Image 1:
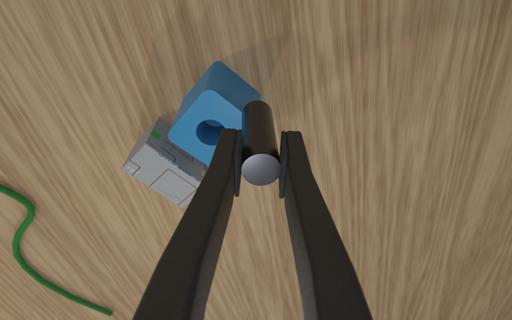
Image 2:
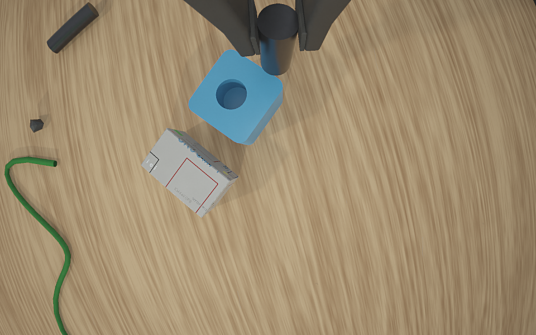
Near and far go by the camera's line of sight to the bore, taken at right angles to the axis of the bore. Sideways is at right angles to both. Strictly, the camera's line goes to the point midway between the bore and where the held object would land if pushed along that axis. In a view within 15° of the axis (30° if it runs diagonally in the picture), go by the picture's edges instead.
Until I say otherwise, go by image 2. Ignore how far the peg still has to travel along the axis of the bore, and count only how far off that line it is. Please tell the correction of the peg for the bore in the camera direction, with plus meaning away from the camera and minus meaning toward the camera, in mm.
-7.4 mm

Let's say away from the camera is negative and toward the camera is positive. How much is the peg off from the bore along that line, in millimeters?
-7.4 mm

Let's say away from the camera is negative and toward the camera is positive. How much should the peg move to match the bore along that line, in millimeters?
+7.4 mm

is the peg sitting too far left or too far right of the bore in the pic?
too far right

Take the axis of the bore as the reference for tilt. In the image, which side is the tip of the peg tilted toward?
Left

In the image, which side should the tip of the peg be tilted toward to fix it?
Right

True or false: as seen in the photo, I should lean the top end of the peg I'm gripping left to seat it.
True
